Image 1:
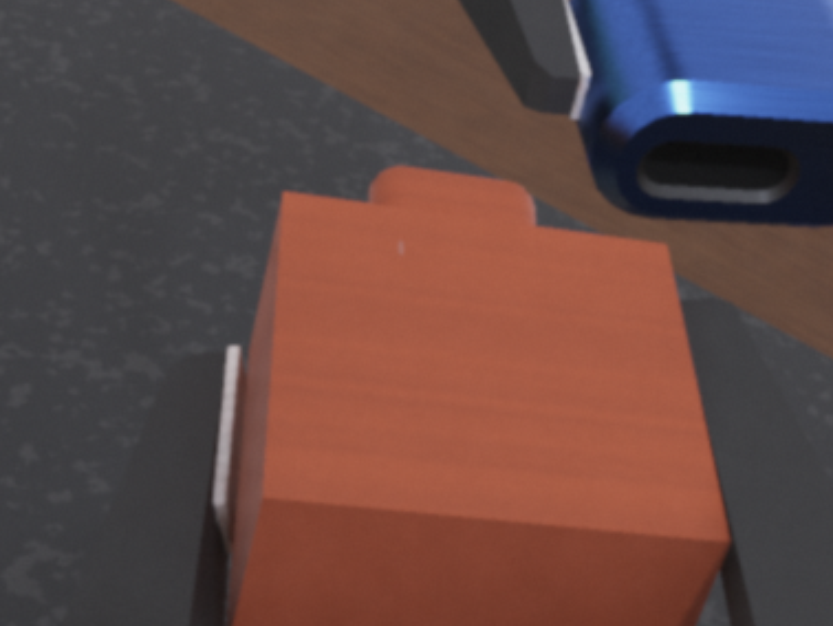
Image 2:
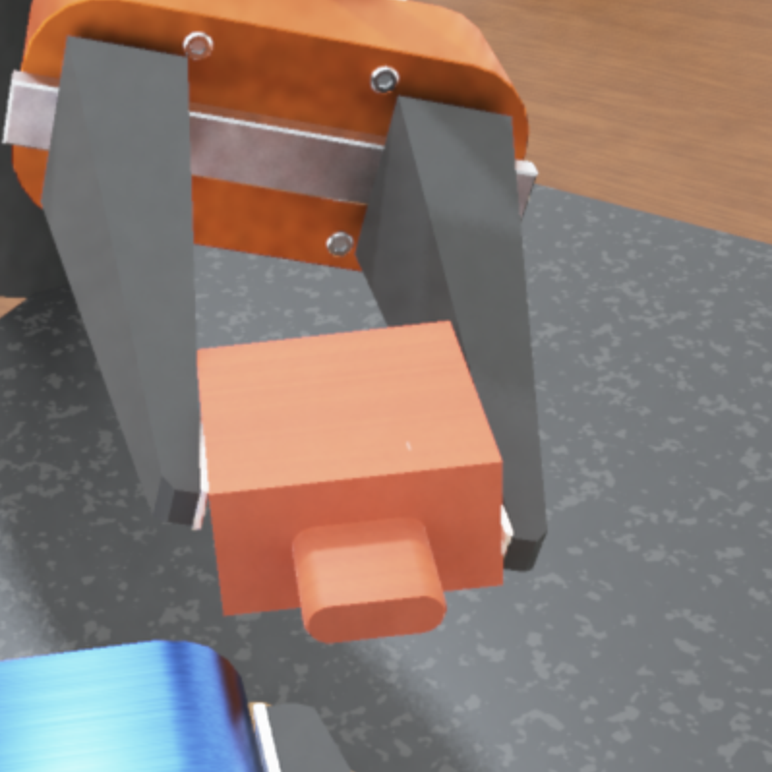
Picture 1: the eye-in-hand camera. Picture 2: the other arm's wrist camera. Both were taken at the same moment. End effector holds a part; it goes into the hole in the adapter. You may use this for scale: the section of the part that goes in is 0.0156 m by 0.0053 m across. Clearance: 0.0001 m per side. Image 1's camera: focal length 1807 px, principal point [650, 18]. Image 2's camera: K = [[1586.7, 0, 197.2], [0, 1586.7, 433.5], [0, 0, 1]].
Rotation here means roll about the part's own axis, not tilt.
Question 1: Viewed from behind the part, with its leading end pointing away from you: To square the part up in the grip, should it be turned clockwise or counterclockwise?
counterclockwise
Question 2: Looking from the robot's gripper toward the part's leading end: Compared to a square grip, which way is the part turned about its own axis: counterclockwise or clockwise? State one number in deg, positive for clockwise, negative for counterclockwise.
+17
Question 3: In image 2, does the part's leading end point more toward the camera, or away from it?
toward
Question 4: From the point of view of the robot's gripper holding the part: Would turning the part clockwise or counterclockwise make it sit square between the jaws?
counterclockwise
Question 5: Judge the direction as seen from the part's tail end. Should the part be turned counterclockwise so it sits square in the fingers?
yes
